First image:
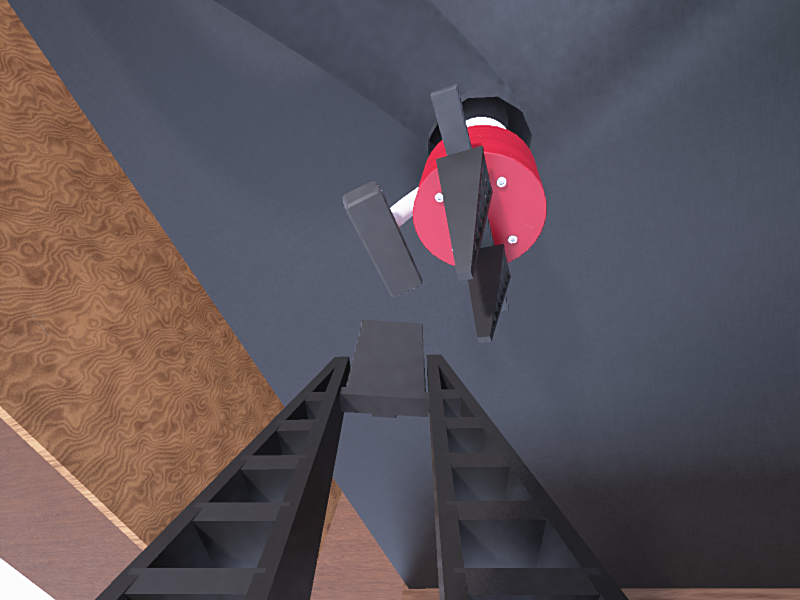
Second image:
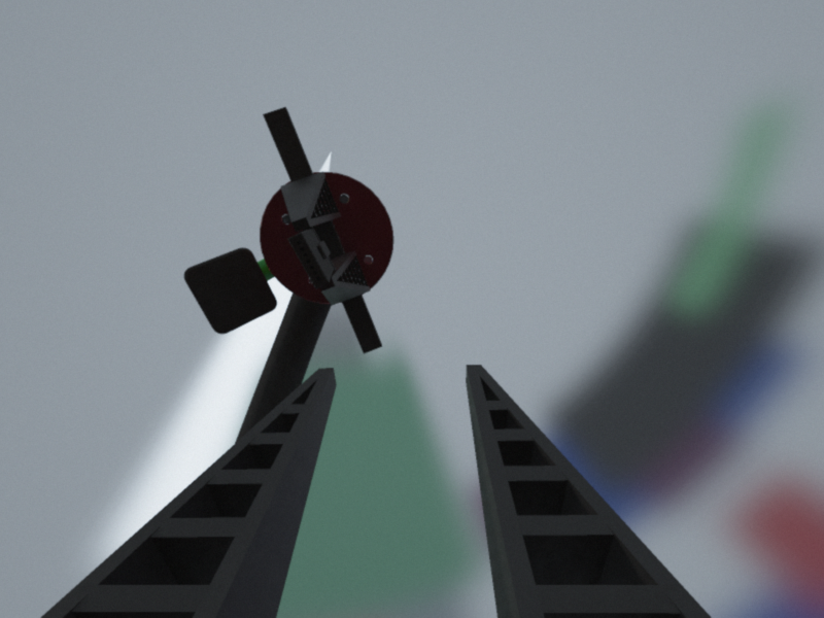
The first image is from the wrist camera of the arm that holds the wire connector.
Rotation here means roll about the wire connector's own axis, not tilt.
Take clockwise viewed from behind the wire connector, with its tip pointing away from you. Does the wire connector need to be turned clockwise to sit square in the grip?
No
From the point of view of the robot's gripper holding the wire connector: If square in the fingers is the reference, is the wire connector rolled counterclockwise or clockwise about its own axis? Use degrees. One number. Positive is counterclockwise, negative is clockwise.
-6
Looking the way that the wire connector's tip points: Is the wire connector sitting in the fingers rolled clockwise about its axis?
Yes
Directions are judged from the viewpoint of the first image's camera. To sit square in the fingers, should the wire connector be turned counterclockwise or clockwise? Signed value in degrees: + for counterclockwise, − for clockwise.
+6
